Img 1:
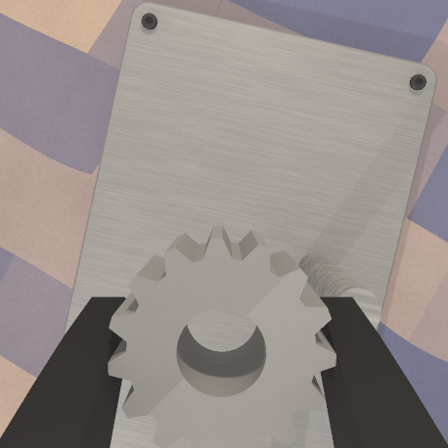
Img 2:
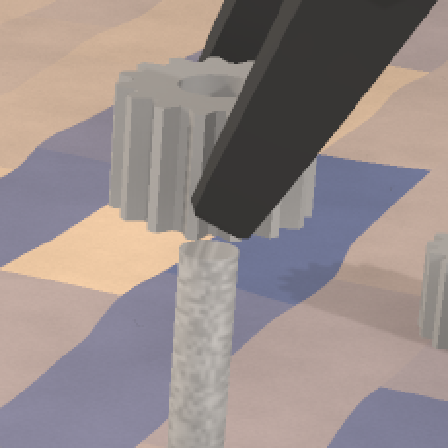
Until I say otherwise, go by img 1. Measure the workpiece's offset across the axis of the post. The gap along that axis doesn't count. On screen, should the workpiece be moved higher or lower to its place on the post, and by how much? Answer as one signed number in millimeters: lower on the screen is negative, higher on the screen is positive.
-3.3 mm

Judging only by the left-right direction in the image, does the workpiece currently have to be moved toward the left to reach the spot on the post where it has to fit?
No

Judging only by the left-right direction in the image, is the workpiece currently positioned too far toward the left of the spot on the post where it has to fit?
Yes
